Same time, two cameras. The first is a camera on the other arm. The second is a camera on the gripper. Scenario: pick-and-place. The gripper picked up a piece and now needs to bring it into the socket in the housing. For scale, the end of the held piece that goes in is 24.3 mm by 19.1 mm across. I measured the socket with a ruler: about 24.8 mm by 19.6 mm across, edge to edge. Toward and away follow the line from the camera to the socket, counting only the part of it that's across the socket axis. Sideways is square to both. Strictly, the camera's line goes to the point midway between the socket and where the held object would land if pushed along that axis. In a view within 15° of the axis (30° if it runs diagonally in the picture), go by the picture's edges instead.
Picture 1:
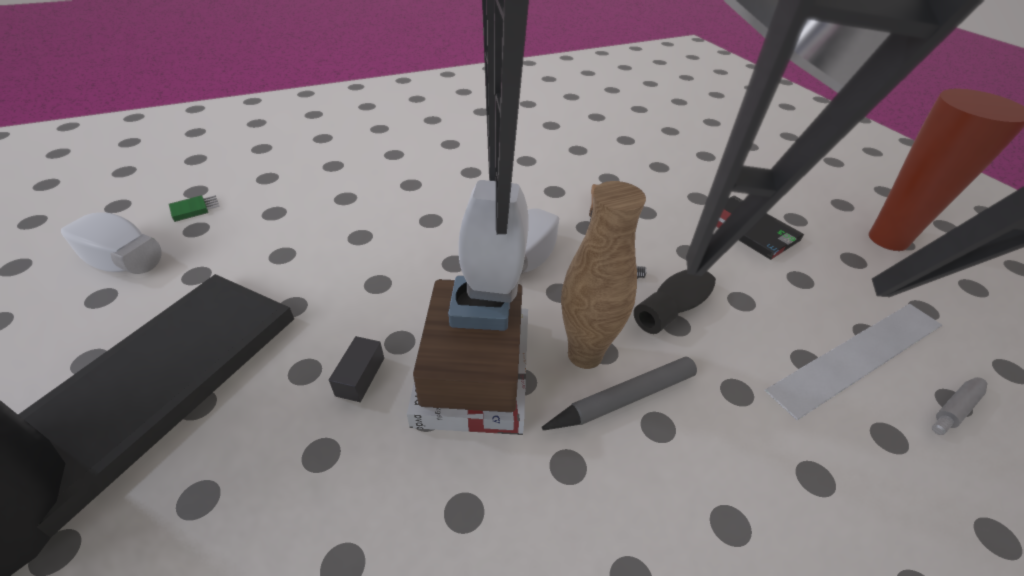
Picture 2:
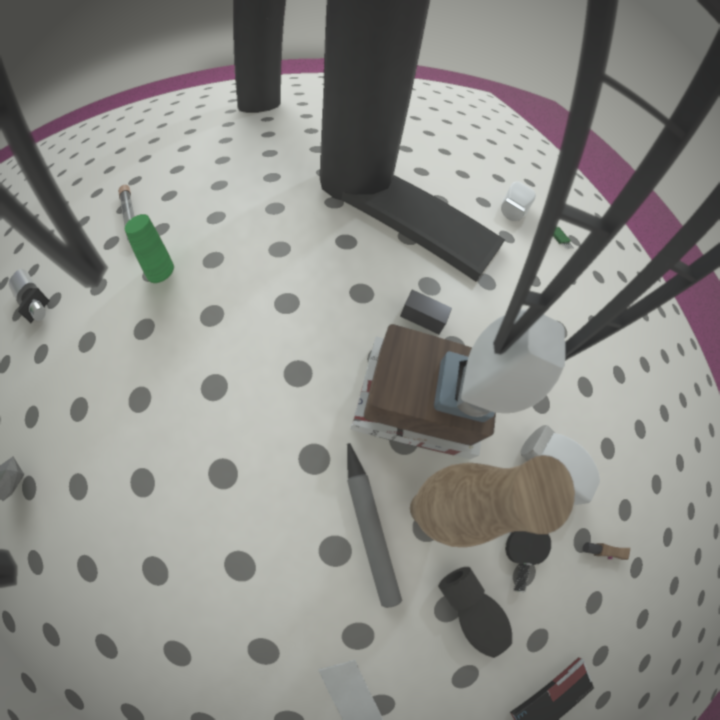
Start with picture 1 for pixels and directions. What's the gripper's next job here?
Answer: Tilt the piece's tail end 3 degrees toward the viewer, pivoting on its leading end. Roll it 3 degrees anticlockwise, as seen from its tail end. Shift the piece 5 mm to the left. Then slide it straight in.
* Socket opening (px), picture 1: (480, 295)
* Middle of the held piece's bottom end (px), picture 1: (492, 291)
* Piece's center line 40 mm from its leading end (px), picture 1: (495, 221)
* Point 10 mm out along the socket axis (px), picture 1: (480, 280)
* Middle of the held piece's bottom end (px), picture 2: (472, 391)
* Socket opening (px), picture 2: (470, 383)
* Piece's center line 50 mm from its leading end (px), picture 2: (538, 344)
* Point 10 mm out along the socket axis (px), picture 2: (479, 375)
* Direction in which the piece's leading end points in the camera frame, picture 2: [-0.17, 0.40, 0.90]
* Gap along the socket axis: 3 mm
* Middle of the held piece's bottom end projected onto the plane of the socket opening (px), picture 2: (470, 394)
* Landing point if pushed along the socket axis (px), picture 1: (492, 296)
